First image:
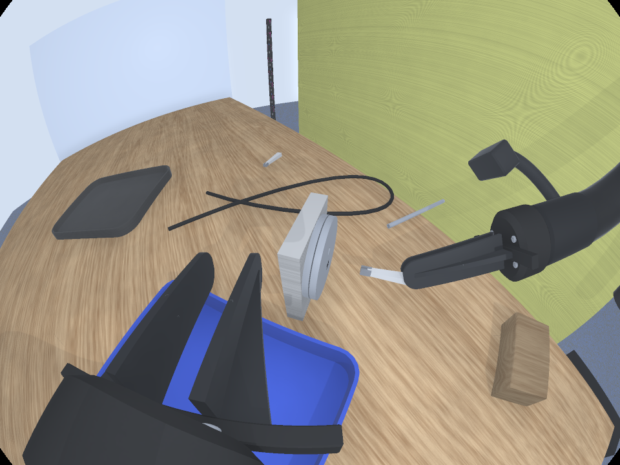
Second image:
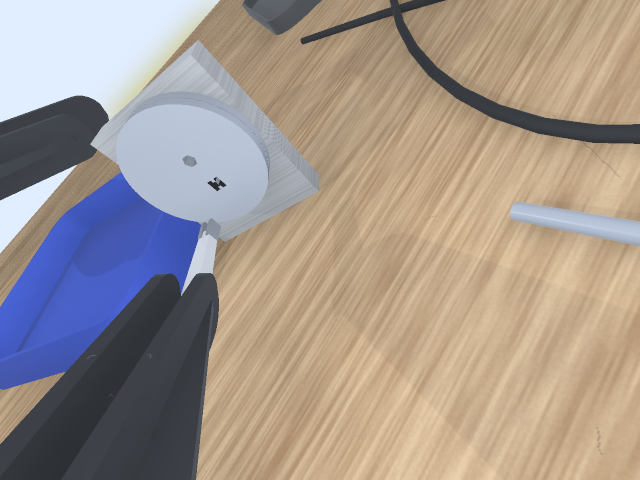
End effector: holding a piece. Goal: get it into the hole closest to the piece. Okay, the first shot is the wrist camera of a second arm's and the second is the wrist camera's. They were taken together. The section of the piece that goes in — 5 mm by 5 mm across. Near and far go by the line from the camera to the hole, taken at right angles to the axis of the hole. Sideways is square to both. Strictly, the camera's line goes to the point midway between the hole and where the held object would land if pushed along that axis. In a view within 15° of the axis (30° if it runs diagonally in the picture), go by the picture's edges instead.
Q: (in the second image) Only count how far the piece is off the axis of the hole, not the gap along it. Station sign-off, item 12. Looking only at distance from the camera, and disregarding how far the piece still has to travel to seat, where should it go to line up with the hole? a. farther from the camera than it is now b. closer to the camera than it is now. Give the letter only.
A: a
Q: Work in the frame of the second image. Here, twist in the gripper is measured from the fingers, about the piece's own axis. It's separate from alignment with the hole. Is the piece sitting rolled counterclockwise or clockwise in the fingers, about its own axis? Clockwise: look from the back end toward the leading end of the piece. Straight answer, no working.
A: Counterclockwise
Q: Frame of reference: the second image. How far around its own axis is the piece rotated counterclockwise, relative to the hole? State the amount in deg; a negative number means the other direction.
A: -5
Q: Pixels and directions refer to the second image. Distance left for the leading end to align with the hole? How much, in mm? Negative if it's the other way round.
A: 2
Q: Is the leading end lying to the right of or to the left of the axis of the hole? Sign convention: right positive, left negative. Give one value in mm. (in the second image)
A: 2
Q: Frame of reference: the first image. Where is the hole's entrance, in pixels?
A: x=327, y=264
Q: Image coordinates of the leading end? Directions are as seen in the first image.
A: x=360, y=269
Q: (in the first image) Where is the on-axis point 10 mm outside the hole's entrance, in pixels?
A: x=341, y=267
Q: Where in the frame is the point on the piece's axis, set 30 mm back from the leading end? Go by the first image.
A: x=400, y=277
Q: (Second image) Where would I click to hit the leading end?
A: x=211, y=224
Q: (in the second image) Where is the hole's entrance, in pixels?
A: x=216, y=184
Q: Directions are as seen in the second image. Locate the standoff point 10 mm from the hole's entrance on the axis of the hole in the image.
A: x=212, y=200
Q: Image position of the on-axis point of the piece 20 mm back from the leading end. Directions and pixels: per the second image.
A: x=201, y=267
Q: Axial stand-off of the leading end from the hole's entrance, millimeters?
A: 24 mm
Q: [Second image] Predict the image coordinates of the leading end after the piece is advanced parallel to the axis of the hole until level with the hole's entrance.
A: x=221, y=182
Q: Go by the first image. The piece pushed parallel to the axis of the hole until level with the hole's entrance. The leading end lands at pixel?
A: x=328, y=262
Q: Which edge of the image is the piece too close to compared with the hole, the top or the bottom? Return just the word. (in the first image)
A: top
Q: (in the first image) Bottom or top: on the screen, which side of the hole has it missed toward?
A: top
